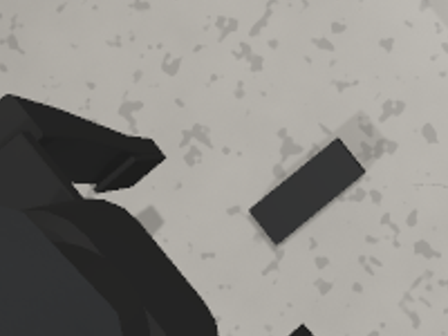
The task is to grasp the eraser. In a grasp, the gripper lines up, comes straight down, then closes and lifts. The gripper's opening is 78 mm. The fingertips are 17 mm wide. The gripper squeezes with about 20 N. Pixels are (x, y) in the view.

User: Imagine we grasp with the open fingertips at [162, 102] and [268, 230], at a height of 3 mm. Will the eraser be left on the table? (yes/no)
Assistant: yes
